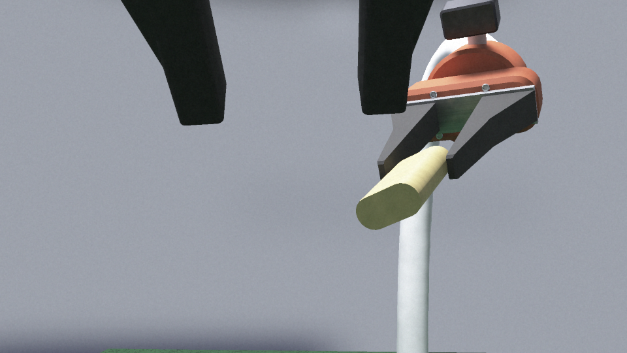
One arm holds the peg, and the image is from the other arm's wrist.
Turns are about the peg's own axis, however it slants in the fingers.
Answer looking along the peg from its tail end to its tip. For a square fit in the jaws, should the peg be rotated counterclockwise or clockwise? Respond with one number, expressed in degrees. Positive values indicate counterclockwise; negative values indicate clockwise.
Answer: 21

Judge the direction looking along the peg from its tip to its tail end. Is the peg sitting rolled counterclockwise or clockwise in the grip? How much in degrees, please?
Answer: counterclockwise, 21°

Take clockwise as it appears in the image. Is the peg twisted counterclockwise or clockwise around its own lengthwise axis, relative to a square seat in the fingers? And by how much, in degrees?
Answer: counterclockwise, 21°

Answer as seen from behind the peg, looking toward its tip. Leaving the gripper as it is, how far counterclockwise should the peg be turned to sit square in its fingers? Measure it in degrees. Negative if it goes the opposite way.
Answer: 21
